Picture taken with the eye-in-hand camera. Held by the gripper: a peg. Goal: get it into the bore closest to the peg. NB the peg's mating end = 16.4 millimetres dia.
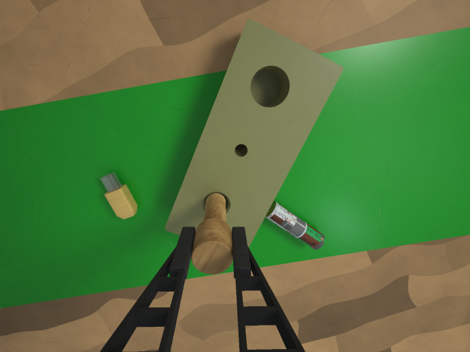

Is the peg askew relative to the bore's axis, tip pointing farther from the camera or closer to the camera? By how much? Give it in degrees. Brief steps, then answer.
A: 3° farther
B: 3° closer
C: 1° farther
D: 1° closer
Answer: If it were straight, the peg would be seen about 25° from end-on
It's seen about 28° from end-on
Its back end leans 28 - 25 = 3° farther from the camera, so its tip points closer to the camera
Answer: B
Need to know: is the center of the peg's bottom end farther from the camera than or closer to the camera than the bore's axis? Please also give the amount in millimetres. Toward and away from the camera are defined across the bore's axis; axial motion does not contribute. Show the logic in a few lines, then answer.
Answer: Tip at (216, 200), bore at (216, 204)
Gap along the axis ≈ 0.6 mm
Pushed straight in, it lands at (216, 200)
Its miss has a component of 4.2 px closer to the camera
Scale that way ≈ 1.06 px/mm
Offset = 4.2 / 1.06 = 4.0 mm
Answer: 4.0 mm closer
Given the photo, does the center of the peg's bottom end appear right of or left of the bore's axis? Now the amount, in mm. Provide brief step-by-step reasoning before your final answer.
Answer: Tip at (216, 200), bore at (216, 204)
Gap along the axis ≈ 0.6 mm
Pushed straight in, it lands at (216, 200)
Its miss has a component of 0.7 px left
Scale that way ≈ 1.17 px/mm
Offset = 0.7 / 1.17 = 0.6 mm
Answer: 0.6 mm left
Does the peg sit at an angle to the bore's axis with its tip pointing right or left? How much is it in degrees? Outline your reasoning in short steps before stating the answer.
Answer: Tip at (216, 200)
50 mm back along its center line: (213, 237)
If it were straight, that would be at (213, 233)
The difference has a component of 0.6 px right
At about 1.54 px/mm, that's 0.6 / 1.54 = 0.4 mm
Its back end leans asin(0.4 / 50) = 0° that way
Answer: 0°
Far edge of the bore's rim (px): (215, 215)
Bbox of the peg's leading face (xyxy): [208, 193, 223, 207]
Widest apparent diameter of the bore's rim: 24 px
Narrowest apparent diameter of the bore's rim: 22 px
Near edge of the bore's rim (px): (217, 193)
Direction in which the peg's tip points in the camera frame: [-0.03, -0.37, 0.93]
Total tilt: 4°
